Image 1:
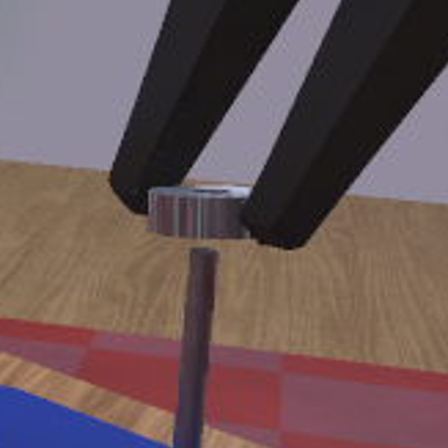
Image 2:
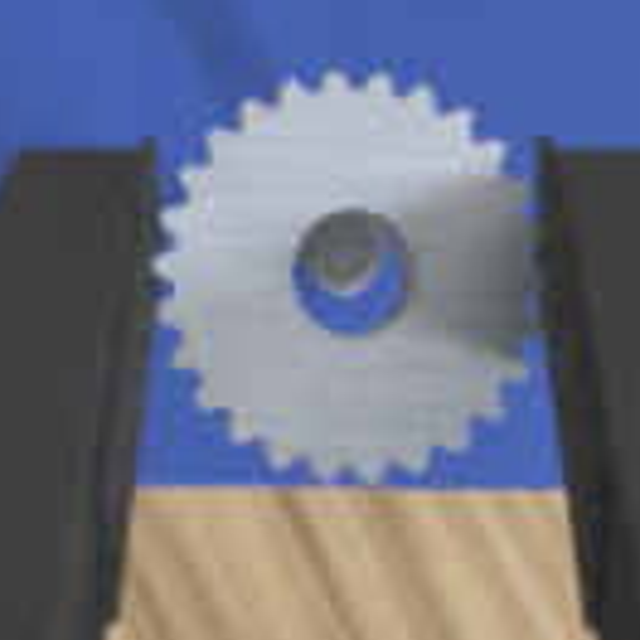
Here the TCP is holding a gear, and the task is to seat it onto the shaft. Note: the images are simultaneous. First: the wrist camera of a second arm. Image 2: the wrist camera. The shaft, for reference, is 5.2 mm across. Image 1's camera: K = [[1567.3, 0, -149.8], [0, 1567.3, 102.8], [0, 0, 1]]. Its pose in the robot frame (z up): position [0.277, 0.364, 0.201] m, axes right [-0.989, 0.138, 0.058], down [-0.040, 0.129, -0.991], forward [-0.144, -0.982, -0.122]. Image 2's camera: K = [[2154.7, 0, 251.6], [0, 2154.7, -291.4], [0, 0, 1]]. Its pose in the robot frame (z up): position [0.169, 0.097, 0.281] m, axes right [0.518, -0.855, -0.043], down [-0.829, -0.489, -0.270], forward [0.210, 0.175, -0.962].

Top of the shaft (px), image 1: [204, 249]
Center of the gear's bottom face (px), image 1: [211, 231]
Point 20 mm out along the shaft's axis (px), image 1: [213, 139]
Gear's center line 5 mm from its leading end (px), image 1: [212, 203]
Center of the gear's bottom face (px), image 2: [341, 274]
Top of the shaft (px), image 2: [341, 246]
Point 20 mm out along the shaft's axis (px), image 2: [340, 235]
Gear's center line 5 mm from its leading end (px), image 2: [349, 273]
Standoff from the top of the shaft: 3 mm
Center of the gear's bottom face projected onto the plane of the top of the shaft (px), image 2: [341, 275]
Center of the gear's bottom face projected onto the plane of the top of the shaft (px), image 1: [210, 248]
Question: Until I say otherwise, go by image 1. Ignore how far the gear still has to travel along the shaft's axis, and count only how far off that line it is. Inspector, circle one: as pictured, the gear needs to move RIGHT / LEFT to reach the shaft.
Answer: Left
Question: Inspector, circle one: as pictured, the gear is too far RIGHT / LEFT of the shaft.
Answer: Right
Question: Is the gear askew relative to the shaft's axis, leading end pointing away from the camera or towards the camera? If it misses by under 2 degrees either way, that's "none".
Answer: Towards
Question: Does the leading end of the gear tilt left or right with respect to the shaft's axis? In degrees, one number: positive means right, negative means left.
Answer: 4
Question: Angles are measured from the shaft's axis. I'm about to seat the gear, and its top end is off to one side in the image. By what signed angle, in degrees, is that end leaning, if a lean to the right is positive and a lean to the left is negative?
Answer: -4°
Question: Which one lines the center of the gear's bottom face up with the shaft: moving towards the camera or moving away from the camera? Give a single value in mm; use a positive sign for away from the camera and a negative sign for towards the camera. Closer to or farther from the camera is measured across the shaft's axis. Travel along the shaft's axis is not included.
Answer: -1
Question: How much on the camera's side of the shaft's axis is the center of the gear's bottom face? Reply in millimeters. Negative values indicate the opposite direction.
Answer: -1
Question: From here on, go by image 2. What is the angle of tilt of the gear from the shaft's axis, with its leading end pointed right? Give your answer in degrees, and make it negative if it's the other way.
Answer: -6
